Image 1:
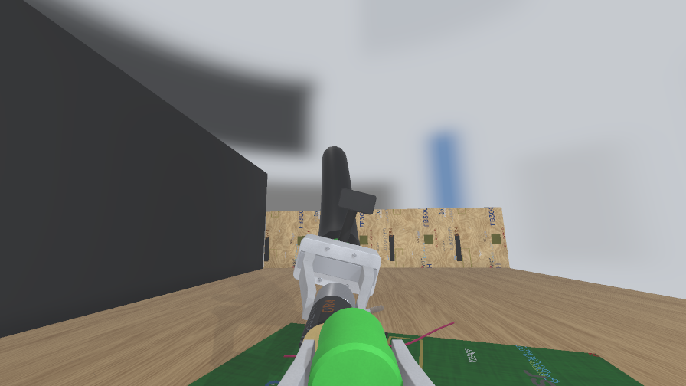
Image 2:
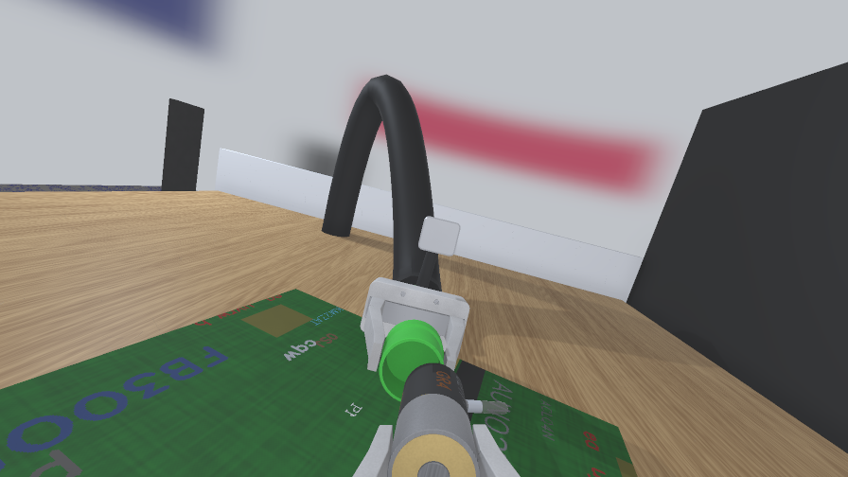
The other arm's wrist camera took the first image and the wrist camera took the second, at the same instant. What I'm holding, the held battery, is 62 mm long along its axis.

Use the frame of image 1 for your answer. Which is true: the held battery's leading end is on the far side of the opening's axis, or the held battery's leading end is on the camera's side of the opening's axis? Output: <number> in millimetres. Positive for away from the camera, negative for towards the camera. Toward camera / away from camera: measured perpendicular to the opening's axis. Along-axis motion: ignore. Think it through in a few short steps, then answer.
Image 1: tip at (327, 349), opening at (352, 340)
Image 2: tip at (433, 392), opening at (411, 371)
Let g be the gap along the axis, d the offset away from image 1's camera, and s the offset to the right in image 1
s ≈ -13.9 mm
In image 1 it looks -3.7 mm out along the axis: 0.51 g - 0.85 d - 0.07 s = -3.7
In image 2 it looks 10.2 mm out along the axis: 0.39 g + 0.91 d - 0.14 s = 10.2
Solving: g = 3.5 mm, d = 7.6 mm
So: 7.6
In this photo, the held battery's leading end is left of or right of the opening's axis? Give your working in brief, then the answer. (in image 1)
Tip at (327, 349), opening at (352, 340)
Gap along the axis ≈ 3.5 mm
Pushed straight in, it lands at (327, 353)
Its miss has a component of 24.9 px left
Scale that way ≈ 1.79 px/mm
Offset = 24.9 / 1.79 = 13.9 mm
So: Left
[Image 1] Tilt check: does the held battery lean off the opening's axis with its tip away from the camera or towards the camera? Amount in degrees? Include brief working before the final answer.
Tip at (327, 349)
50 mm back along its center line: (334, 308)
If it were straight, that would be at (331, 308)
The difference has a component of 0.2 px away from the camera
At about 1.29 px/mm, that's 0.2 / 1.29 = 0.2 mm
Its tail end leans asin(0.2 / 50) = 0° that way
So: 0°
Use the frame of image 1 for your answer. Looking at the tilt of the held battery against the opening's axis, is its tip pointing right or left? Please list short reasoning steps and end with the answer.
Tip at (327, 349)
50 mm back along its center line: (334, 308)
If it were straight, that would be at (331, 308)
The difference has a component of 2.7 px right
At about 1.29 px/mm, that's 2.7 / 1.29 = 2.1 mm
Its tail end leans asin(2.1 / 50) = 2° that way, so its tip points left
So: Left
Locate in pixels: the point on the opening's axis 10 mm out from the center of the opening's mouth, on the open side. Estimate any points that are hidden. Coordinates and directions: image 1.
(351, 330)
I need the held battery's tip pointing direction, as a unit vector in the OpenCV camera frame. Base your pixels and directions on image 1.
[-0.04, 0.00, -1.00]
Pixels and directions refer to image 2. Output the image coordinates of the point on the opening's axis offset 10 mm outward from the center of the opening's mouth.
(411, 379)
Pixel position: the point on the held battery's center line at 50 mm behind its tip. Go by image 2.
(433, 455)
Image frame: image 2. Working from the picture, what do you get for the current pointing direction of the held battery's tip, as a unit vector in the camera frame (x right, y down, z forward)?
[0.03, 0.02, 1.00]
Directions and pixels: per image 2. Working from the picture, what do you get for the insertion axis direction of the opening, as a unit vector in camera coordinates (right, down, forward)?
[-0.01, 0.01, 1.00]
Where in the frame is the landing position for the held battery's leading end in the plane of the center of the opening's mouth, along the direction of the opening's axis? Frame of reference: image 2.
(433, 389)
